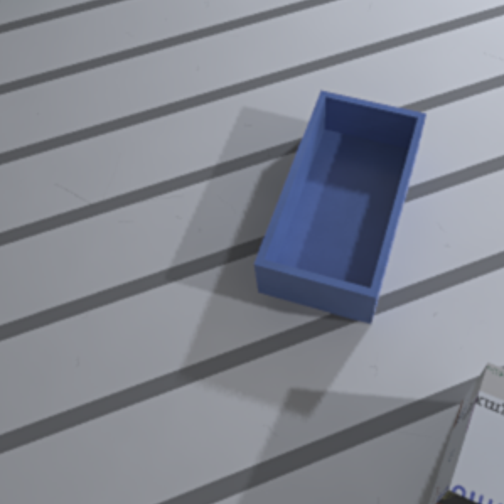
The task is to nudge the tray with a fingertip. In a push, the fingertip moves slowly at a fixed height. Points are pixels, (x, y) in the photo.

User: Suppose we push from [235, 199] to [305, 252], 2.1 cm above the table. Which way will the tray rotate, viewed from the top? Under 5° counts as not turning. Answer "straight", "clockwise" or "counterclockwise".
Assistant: counterclockwise
